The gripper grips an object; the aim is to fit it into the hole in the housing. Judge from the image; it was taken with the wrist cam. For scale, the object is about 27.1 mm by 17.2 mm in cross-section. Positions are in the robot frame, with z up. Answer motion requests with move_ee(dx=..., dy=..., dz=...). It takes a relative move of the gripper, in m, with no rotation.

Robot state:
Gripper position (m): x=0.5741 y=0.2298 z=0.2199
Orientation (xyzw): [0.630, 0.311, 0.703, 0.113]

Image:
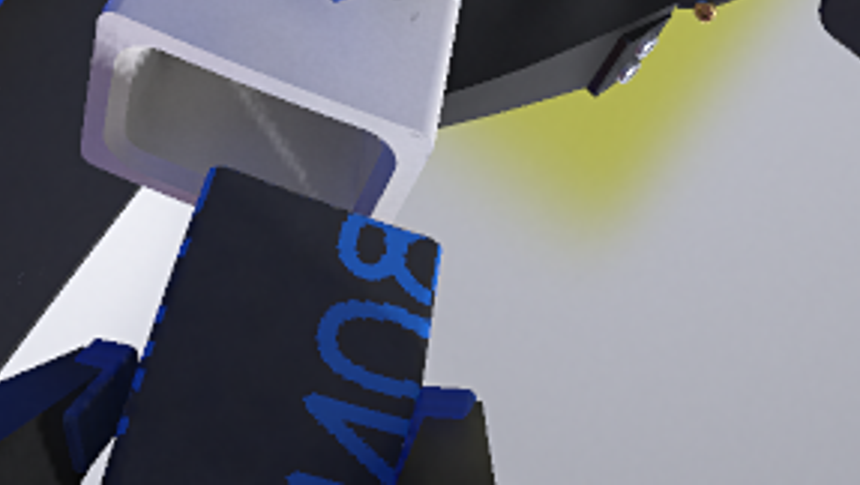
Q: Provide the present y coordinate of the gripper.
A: 0.2298
